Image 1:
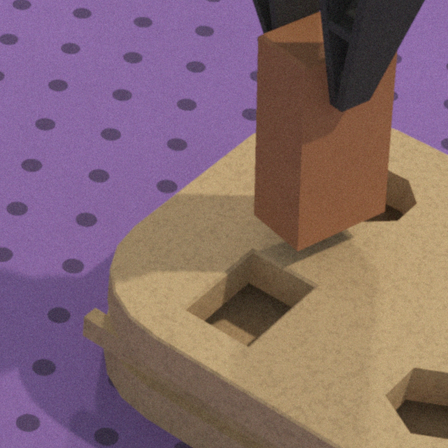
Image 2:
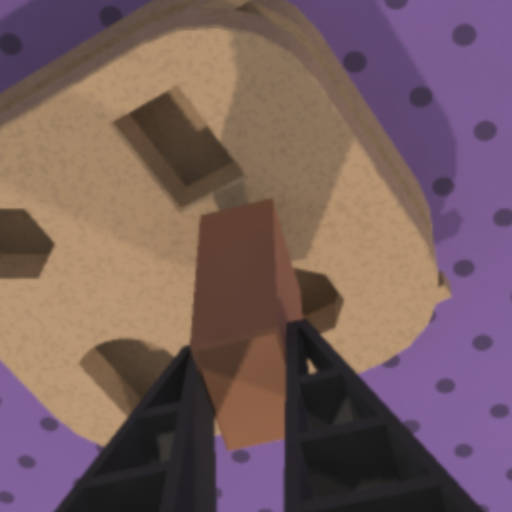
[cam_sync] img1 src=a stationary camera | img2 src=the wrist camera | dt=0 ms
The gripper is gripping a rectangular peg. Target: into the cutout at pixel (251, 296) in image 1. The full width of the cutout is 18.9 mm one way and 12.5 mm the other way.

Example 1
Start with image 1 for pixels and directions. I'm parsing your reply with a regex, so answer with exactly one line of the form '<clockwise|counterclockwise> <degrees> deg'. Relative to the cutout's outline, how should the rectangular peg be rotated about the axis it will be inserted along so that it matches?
counterclockwise 18 deg
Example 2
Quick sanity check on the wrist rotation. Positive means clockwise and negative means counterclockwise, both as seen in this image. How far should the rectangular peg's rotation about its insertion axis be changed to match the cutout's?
-18°
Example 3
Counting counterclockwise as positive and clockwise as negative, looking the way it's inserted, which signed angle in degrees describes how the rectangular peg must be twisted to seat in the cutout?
18°
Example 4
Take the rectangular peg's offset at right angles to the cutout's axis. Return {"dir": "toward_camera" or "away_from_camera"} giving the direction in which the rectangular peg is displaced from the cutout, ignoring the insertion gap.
{"dir": "away_from_camera"}
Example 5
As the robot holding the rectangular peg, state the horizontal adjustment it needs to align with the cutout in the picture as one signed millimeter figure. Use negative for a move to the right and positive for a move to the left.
+8.9 mm
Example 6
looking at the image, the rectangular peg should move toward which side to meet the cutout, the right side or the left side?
the left side
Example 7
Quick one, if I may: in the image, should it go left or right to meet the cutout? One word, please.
left
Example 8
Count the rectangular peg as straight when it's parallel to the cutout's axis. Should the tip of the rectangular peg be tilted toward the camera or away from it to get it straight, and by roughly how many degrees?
Away from the camera, 2°
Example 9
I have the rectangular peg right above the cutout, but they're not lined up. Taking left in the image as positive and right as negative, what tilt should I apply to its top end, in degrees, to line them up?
-6°
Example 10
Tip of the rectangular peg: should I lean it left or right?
Left.
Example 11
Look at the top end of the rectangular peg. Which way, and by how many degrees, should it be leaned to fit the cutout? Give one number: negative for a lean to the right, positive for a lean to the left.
-6°
